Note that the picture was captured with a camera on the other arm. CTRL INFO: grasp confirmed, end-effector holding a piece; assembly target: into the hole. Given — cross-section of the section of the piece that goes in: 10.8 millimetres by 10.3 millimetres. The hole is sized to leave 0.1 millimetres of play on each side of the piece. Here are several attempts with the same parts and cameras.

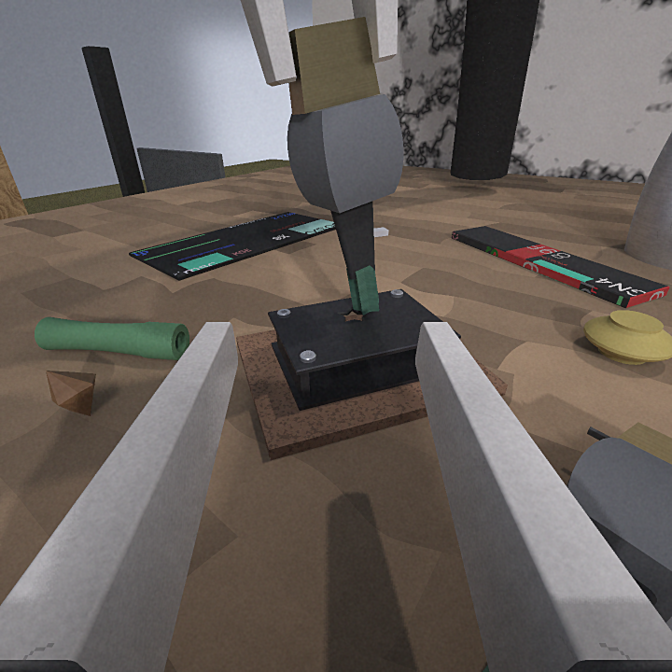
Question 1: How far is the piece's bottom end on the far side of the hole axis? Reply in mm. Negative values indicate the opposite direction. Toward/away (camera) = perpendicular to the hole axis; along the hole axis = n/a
2
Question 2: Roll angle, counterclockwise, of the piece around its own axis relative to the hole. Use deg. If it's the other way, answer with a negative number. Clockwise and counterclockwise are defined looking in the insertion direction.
11
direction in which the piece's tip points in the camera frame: [0.19, 0.82, 0.54]

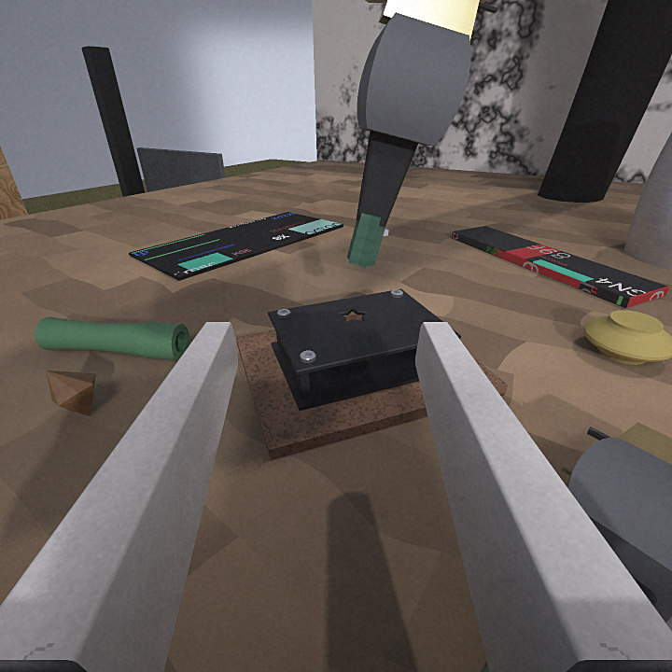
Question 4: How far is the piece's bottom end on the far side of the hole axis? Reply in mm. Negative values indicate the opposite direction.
1
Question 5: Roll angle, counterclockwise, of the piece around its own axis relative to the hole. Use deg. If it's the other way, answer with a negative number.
-17
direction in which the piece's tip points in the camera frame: [-0.22, 0.87, 0.45]

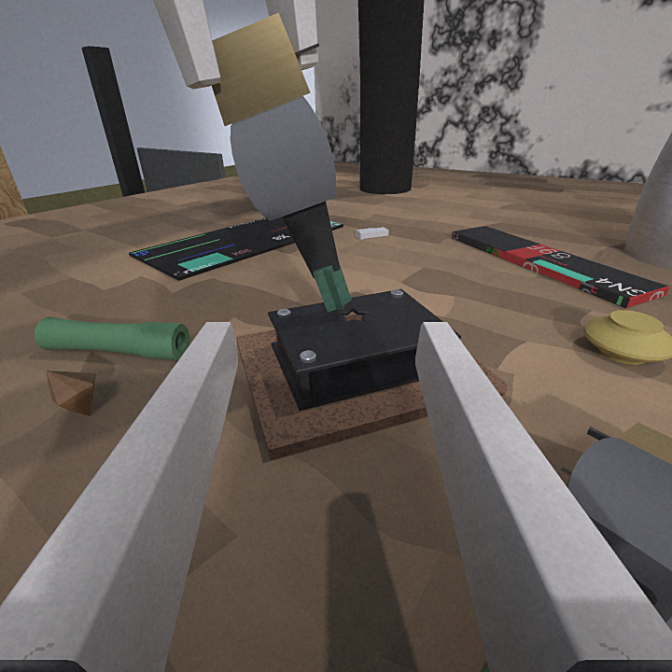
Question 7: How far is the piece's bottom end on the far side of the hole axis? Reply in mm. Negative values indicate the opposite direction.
1
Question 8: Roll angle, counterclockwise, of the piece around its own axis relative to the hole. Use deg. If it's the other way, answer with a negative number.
-14
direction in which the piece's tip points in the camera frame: [0.31, 0.76, 0.58]

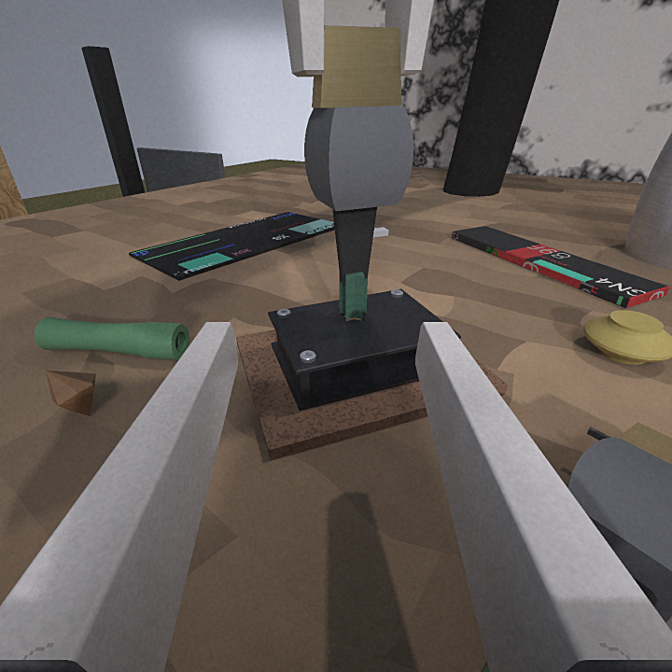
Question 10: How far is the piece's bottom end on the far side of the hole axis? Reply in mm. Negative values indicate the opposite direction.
0
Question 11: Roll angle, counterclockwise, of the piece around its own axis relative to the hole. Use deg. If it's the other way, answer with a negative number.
0
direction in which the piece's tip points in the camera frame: [0.02, 0.86, 0.51]

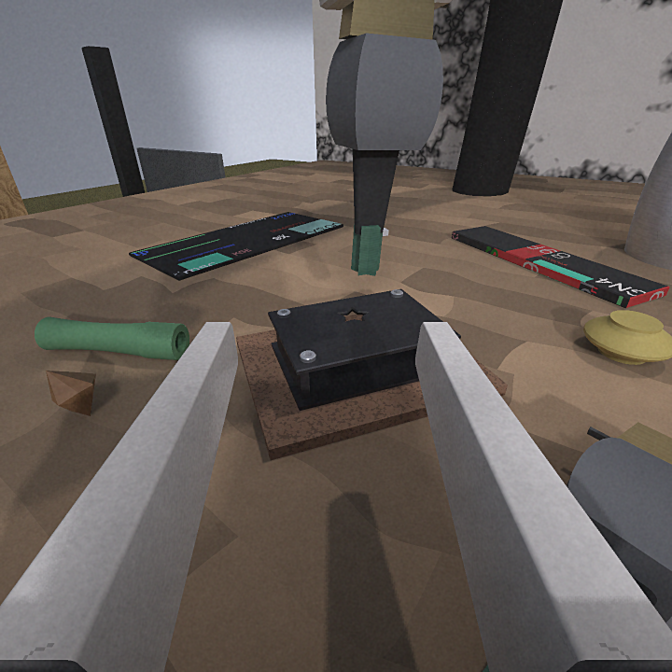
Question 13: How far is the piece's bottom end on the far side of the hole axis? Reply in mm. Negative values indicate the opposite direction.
4
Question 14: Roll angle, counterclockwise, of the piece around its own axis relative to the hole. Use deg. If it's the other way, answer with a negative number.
0
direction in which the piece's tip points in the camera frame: [-0.03, 0.86, 0.51]

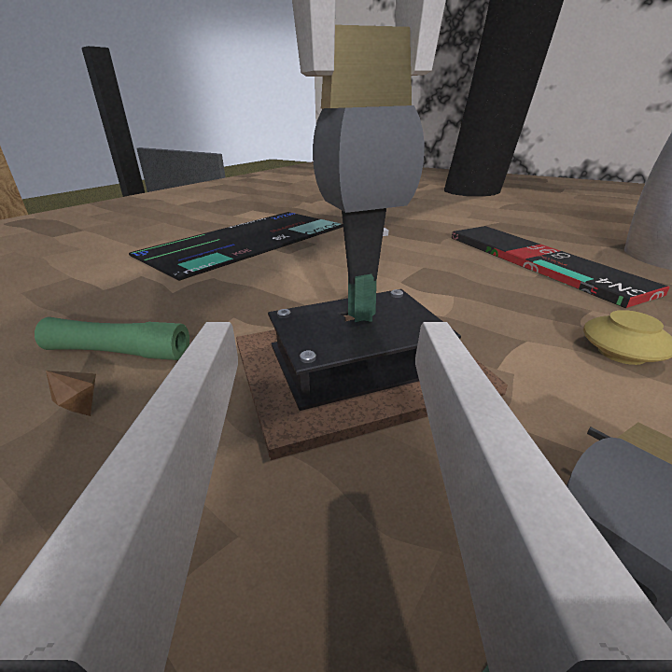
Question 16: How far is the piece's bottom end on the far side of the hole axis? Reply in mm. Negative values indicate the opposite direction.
-2
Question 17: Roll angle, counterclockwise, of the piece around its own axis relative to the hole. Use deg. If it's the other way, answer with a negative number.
0
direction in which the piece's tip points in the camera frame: [0.03, 0.86, 0.51]

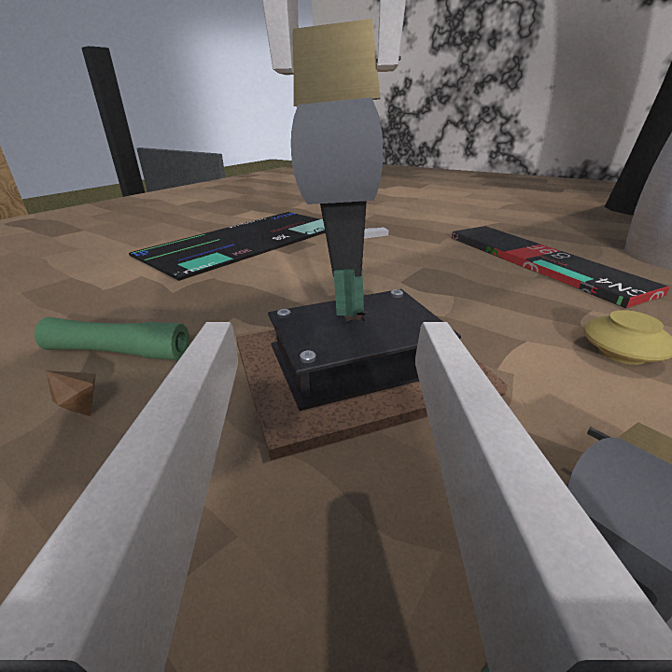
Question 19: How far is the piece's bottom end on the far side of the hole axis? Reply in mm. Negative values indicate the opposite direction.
-1
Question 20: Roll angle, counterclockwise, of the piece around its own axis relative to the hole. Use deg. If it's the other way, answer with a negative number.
-27
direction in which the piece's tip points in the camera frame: [0.08, 0.88, 0.47]

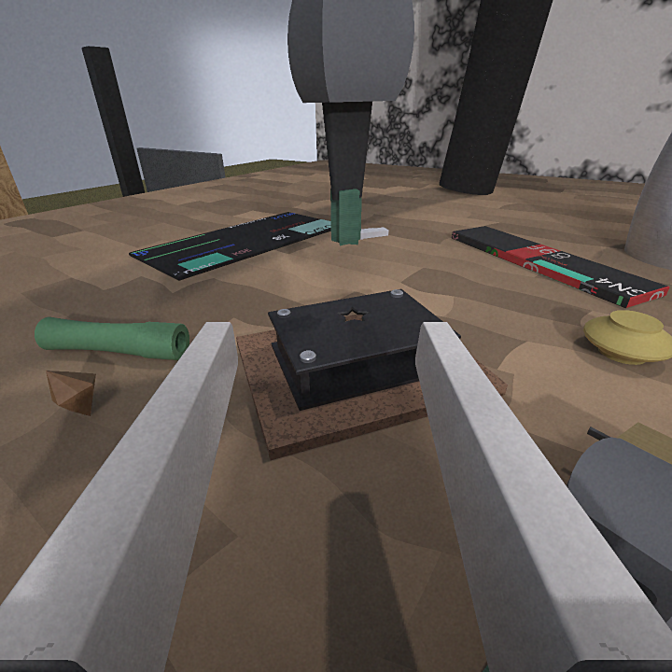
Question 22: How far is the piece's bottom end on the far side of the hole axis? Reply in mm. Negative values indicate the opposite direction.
0
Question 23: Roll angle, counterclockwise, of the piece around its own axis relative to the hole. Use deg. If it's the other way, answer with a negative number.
6
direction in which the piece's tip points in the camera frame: [0.02, 0.86, 0.51]
